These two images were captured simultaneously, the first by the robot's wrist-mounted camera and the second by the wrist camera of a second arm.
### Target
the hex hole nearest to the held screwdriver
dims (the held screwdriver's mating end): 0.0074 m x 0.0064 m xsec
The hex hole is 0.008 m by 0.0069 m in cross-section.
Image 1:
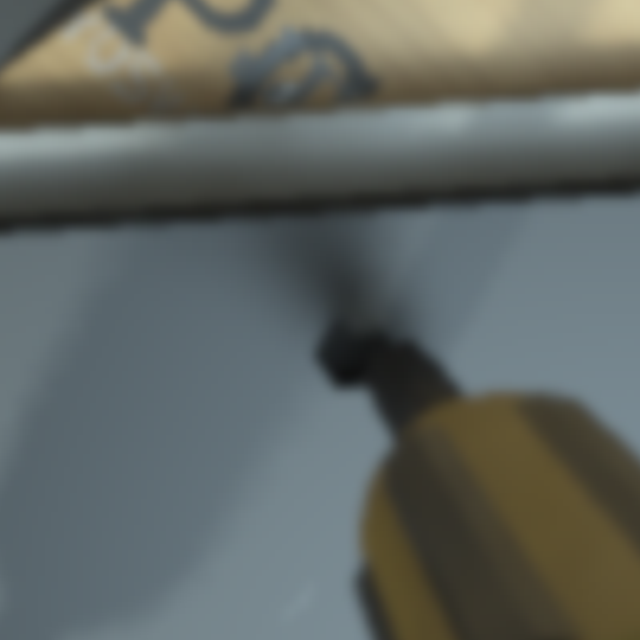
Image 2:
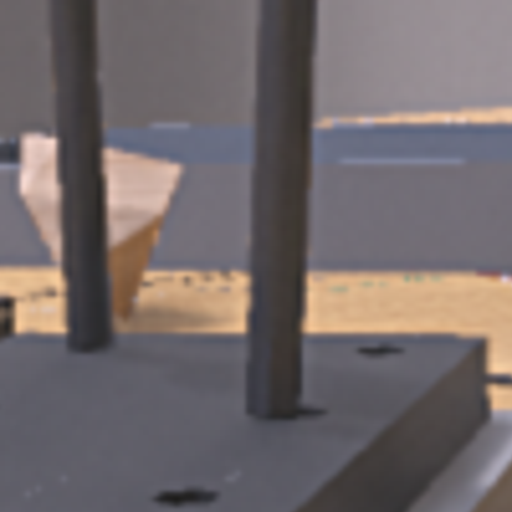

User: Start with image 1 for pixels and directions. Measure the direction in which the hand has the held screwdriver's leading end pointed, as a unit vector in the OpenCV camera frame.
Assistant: [0.05, -0.16, 0.99]

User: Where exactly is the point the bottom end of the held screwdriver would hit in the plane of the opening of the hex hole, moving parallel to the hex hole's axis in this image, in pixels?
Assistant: (399, 372)

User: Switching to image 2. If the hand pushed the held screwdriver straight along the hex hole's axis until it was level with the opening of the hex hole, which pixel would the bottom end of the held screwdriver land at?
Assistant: (272, 419)

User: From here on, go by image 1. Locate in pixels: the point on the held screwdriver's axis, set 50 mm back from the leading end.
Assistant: (456, 461)

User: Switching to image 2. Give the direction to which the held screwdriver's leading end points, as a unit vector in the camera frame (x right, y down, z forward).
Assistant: [-0.04, 0.99, 0.15]

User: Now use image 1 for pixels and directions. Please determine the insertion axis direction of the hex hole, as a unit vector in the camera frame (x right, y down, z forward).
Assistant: [0.03, -0.23, 0.97]

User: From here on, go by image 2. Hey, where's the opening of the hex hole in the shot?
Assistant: (298, 412)

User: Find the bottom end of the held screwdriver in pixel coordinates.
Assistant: (272, 414)

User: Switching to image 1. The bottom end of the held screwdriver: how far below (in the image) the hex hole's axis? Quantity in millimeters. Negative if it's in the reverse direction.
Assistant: 2

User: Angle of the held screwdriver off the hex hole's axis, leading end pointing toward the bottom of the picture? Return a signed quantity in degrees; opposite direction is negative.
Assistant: 4

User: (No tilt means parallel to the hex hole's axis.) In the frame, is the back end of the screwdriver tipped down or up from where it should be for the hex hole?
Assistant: up

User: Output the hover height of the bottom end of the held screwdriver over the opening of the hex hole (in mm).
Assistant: 1 mm

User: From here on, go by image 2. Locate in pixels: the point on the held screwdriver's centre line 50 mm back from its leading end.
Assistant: (287, 12)

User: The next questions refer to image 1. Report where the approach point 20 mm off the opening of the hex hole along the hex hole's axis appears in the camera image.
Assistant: (375, 398)

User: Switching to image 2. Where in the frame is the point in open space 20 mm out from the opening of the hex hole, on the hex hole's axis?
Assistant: (291, 256)

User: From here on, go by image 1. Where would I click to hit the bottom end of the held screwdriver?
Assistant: (400, 374)

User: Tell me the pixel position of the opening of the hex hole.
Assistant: (354, 353)

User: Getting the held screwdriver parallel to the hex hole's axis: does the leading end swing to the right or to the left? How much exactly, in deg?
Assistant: left, 1°

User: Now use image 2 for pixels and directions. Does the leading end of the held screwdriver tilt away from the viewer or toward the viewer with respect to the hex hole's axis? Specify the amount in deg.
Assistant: 0°
